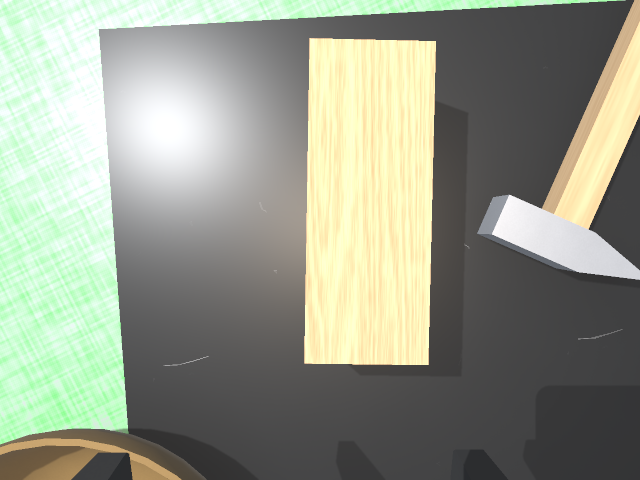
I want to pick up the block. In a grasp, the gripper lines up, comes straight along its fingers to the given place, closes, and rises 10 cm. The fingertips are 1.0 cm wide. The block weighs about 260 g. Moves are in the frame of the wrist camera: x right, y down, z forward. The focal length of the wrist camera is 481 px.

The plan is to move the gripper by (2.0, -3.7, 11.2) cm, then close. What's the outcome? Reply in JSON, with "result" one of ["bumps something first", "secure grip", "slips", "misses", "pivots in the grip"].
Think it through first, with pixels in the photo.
Open fingertips: (269, 274) and (429, 274)
Their height above the table: 3.3 cm
Way in: clear.
The fingers overlap it by 3.6 cm from their tips.
Width at the pads: 5.1 cm
Once gripped, the pads press on it head-on.
Weight: about 260 g
Center of mass: (361, 206)
The pads can hold that.
Answer: {"result": "secure grip"}
